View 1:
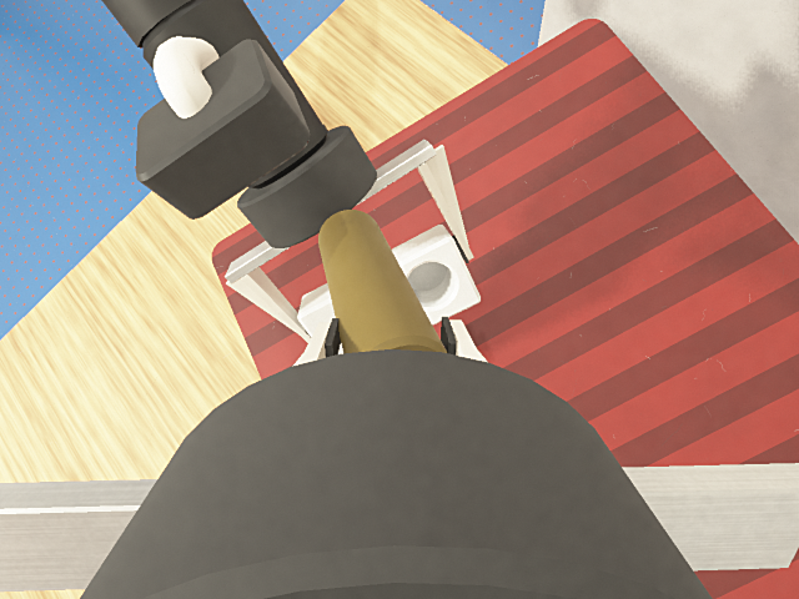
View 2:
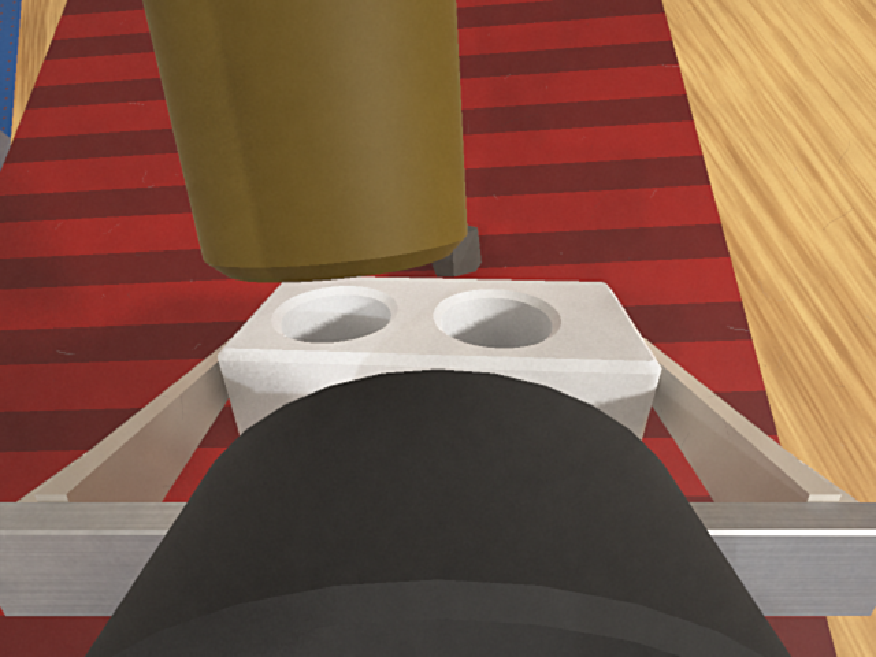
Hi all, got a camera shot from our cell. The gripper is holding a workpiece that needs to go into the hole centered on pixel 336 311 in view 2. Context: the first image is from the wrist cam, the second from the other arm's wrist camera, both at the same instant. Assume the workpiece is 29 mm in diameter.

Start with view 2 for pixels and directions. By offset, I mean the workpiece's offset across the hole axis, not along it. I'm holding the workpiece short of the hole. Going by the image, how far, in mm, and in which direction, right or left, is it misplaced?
2.3 mm, right

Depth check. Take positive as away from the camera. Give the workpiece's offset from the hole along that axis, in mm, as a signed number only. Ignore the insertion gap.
-64.7

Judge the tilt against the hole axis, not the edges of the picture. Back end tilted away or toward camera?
away

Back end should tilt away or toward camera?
toward
